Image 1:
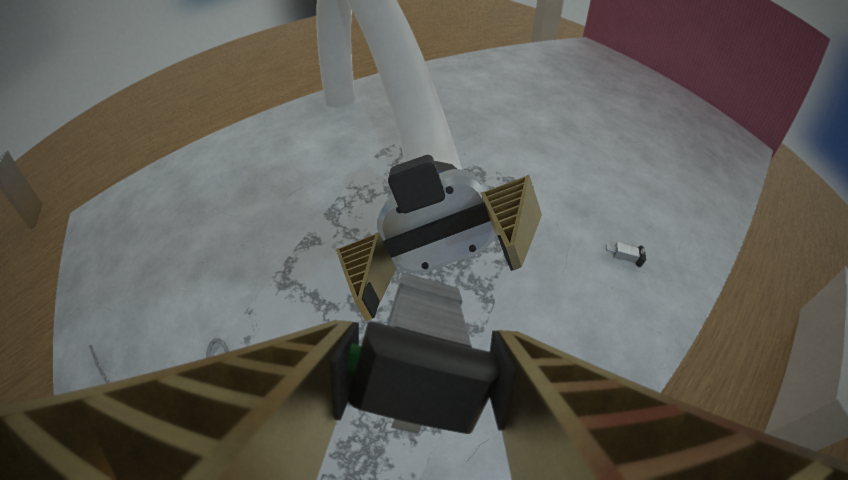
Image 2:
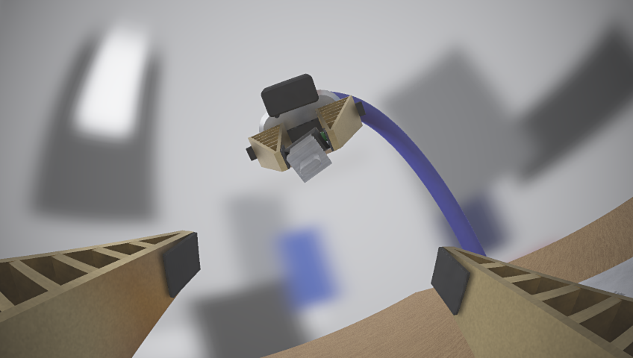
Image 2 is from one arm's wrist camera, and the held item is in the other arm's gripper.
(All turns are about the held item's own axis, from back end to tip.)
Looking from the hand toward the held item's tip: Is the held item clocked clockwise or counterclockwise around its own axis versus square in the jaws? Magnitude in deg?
Clockwise, 14 degrees

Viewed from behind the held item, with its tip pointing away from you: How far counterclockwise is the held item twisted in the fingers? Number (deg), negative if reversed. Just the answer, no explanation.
-14

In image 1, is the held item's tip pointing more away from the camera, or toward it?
Away
